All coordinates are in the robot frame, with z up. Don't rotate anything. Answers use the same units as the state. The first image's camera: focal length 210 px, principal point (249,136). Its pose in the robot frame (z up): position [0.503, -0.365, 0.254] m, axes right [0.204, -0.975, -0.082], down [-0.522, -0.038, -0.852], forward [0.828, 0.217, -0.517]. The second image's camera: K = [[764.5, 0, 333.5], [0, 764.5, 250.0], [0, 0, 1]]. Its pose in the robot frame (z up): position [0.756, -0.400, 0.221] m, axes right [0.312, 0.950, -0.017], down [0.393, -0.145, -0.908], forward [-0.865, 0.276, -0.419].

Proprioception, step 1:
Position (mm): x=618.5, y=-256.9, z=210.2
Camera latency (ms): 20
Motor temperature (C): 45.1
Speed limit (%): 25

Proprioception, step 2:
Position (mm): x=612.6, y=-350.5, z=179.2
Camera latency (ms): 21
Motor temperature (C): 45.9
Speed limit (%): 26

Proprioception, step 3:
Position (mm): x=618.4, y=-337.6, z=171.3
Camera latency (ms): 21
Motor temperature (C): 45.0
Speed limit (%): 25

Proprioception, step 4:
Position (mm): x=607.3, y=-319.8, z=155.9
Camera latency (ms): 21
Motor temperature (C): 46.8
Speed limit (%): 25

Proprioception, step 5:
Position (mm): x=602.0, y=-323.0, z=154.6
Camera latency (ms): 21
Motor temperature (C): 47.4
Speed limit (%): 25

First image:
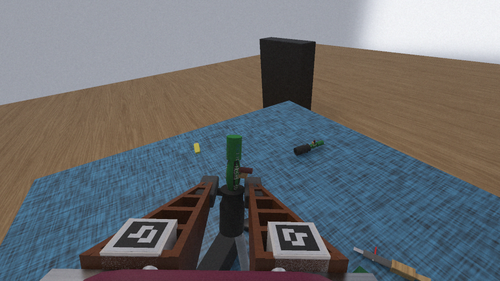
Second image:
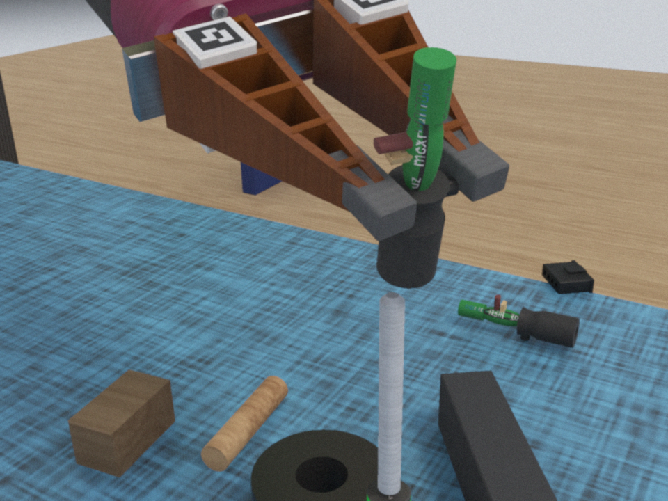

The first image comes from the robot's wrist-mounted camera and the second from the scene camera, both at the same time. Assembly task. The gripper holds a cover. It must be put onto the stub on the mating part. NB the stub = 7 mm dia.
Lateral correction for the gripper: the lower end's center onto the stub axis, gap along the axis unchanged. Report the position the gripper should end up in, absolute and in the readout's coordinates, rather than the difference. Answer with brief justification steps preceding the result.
Now at x=602.0, y=-323.0, z=154.6
Move by x=1.1, y=-4.3, z=0.0
x: 602.0 + 1.1 = 603.1
y: -323.0 - 4.3 = -327.3
z: 154.6 + 0.0 = 154.6
Final answer: x=603.1, y=-327.3, z=154.6

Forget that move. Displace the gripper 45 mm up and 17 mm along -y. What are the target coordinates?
x=602.0, y=-340.0, z=199.6

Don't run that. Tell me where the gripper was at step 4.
x=607.3, y=-319.8, z=155.9

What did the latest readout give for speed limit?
25%
